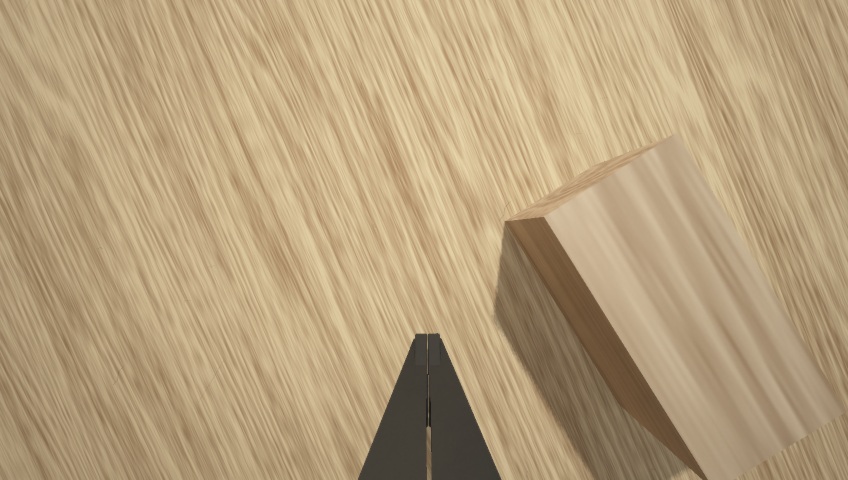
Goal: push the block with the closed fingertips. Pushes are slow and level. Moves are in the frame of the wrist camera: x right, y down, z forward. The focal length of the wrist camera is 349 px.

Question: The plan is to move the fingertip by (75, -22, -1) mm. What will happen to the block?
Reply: It slides along with almost no turn.
